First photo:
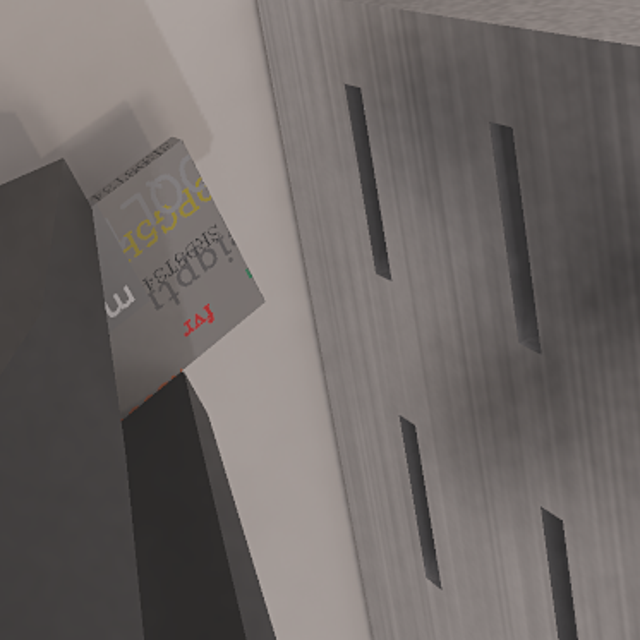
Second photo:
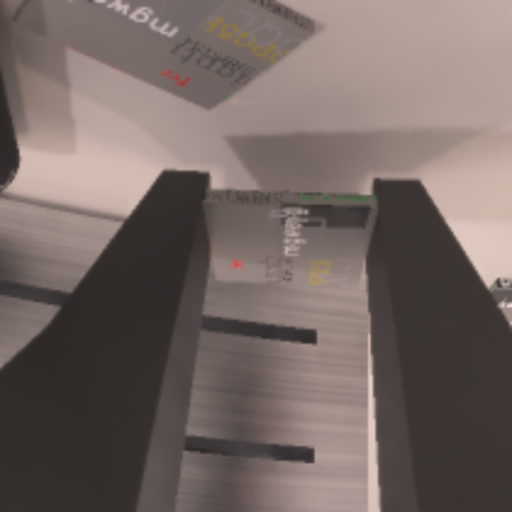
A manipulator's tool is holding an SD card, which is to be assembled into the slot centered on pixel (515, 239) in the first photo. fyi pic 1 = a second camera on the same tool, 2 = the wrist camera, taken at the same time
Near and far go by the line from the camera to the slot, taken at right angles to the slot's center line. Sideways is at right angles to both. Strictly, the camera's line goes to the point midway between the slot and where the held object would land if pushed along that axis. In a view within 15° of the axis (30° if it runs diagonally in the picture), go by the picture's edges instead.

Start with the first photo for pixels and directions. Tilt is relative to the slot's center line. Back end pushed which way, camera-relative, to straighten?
Toward the camera.
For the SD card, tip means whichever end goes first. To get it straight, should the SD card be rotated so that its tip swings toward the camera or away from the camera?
Away from the camera
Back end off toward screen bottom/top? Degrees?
Toward screen bottom, 14.3°
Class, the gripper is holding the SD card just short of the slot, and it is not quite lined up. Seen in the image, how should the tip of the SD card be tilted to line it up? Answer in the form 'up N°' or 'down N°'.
down 14.3°
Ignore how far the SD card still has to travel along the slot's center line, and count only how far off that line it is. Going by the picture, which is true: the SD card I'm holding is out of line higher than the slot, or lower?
higher
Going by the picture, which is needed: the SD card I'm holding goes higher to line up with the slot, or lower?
lower
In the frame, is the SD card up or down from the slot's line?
It's up from the line in the frame.
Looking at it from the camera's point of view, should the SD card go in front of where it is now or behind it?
front
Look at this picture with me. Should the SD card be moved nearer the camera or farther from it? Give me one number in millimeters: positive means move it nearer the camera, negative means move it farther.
+22.8 mm
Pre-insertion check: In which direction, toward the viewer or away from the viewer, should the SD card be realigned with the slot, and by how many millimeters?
Toward the viewer, 22.8 mm
